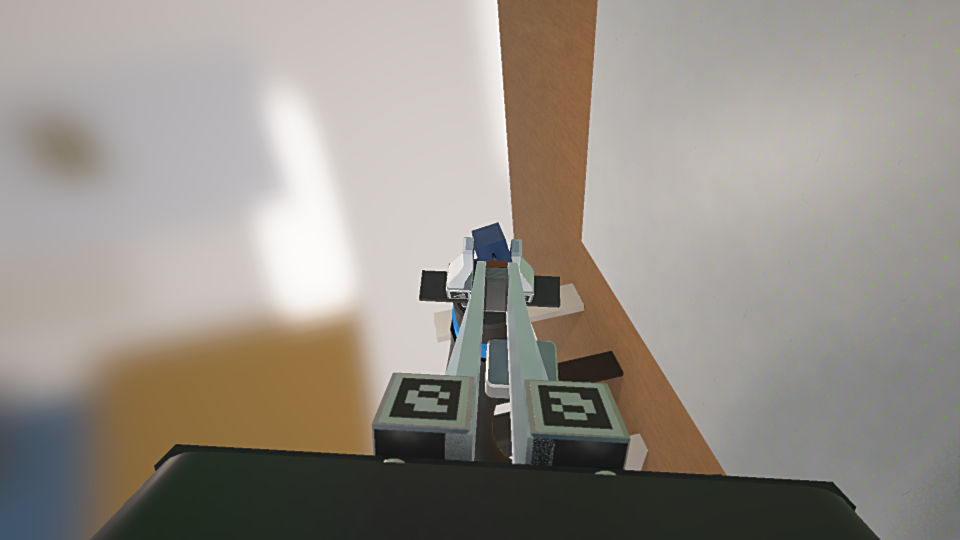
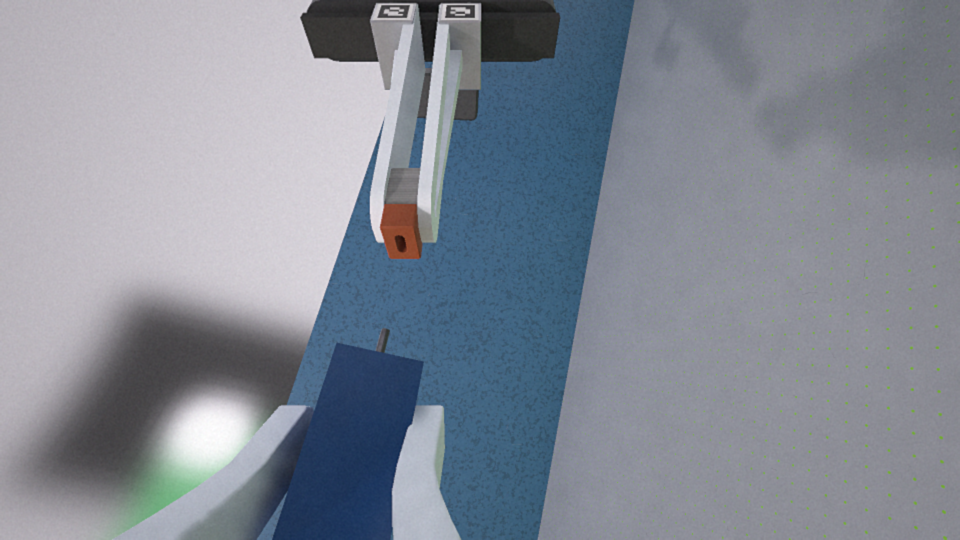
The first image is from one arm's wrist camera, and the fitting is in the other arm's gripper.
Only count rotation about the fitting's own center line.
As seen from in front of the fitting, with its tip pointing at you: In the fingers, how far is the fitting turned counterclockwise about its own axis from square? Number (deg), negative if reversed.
19
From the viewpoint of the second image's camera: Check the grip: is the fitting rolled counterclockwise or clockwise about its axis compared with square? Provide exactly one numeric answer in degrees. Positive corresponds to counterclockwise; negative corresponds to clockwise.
-19
